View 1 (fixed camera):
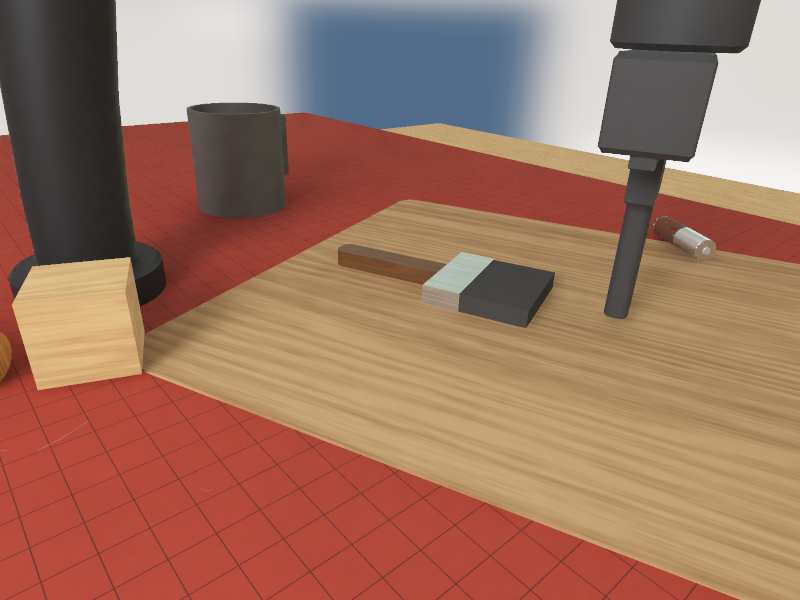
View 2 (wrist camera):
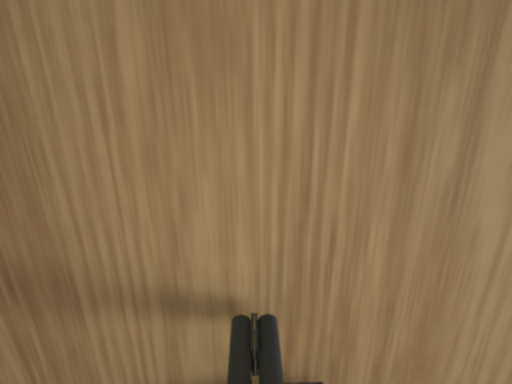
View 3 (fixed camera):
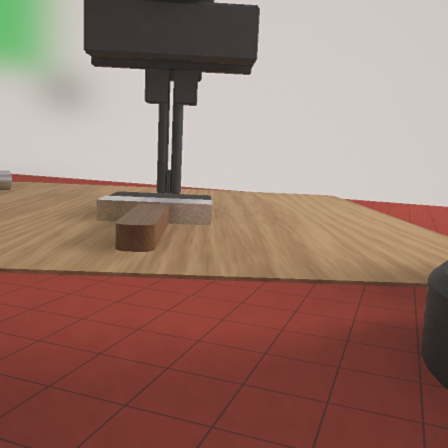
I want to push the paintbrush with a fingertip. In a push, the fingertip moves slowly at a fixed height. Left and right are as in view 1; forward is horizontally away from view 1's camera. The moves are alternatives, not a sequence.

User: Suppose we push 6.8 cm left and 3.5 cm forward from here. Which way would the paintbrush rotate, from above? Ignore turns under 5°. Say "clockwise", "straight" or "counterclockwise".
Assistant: straight

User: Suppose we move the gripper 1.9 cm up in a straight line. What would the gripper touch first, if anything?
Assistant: Nothing

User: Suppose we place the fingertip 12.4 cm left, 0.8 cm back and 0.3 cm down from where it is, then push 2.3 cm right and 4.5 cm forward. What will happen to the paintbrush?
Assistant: It slides along with almost no turn.

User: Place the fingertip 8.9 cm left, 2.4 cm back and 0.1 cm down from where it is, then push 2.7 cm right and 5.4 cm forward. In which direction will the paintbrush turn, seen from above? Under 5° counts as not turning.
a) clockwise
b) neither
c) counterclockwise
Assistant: c

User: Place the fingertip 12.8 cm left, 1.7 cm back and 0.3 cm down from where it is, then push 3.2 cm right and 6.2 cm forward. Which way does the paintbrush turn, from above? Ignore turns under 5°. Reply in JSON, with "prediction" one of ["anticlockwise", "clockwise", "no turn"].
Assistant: {"prediction": "no turn"}

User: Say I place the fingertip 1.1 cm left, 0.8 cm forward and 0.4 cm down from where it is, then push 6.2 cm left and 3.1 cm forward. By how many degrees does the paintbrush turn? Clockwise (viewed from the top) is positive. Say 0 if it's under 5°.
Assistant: 0

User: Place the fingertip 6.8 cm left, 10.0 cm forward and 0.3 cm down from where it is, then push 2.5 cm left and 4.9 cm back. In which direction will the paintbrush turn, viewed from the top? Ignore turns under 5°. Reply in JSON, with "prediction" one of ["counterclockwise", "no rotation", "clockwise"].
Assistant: {"prediction": "no rotation"}

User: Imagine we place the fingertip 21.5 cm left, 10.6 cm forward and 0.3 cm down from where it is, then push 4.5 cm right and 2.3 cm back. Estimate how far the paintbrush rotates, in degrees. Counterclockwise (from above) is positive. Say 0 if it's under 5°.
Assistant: 0

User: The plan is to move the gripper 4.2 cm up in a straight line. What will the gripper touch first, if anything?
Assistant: Nothing
